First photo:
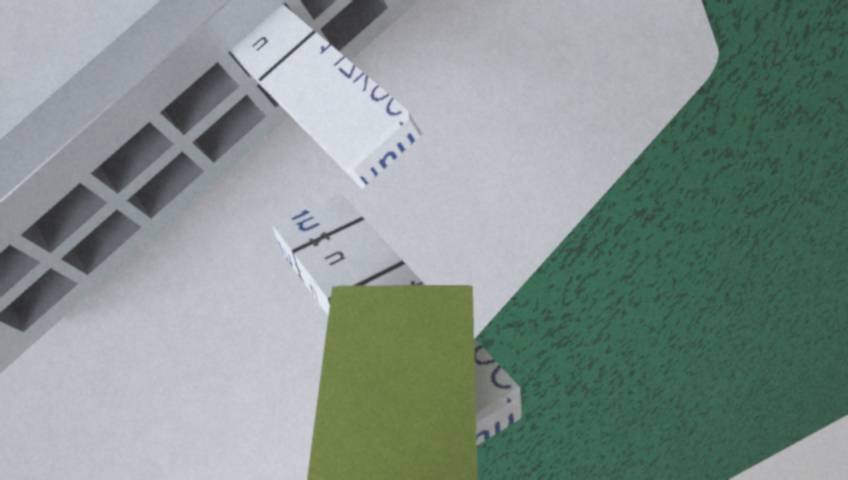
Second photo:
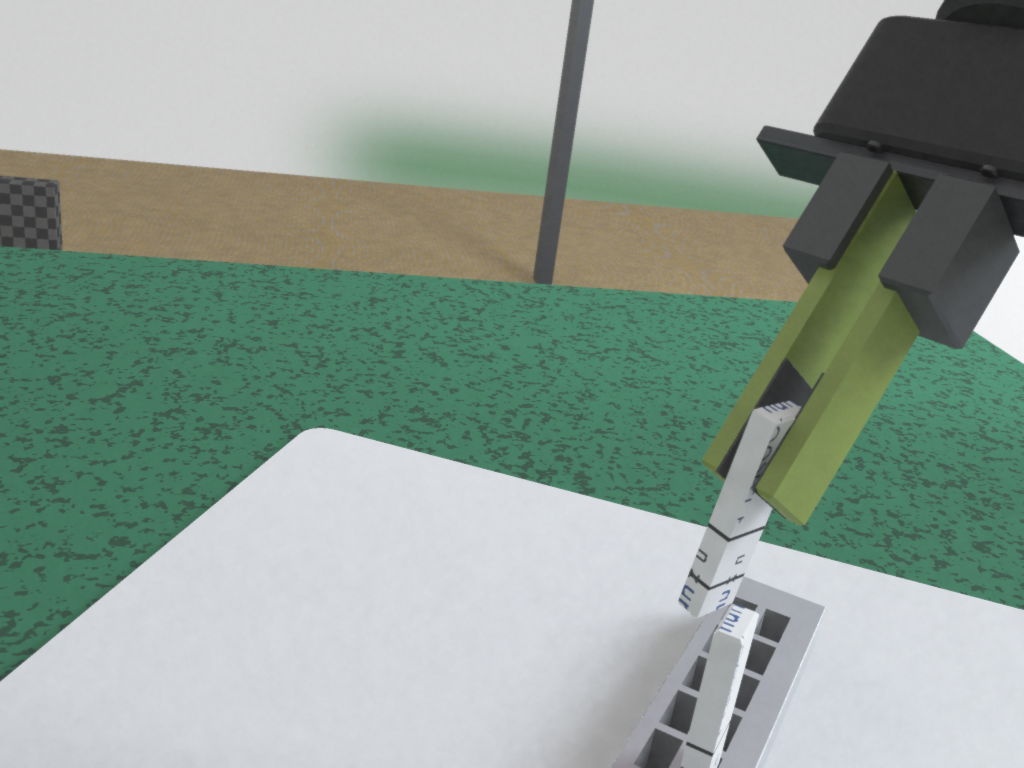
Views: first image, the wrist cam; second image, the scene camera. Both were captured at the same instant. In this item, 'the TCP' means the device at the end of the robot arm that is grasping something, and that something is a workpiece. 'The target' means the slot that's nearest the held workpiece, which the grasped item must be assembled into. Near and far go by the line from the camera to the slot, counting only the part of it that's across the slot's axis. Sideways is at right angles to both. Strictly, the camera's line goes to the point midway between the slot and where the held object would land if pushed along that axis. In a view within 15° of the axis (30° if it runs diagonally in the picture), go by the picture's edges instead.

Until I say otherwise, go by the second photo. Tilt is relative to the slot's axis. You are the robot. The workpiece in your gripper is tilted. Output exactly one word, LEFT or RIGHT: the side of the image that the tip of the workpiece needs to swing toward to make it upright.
RIGHT
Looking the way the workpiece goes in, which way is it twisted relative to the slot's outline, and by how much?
Clockwise, 22°
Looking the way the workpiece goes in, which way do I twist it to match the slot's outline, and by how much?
Counterclockwise, 22°
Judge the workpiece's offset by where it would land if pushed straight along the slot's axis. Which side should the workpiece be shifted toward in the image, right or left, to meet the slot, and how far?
Right, 1 mm
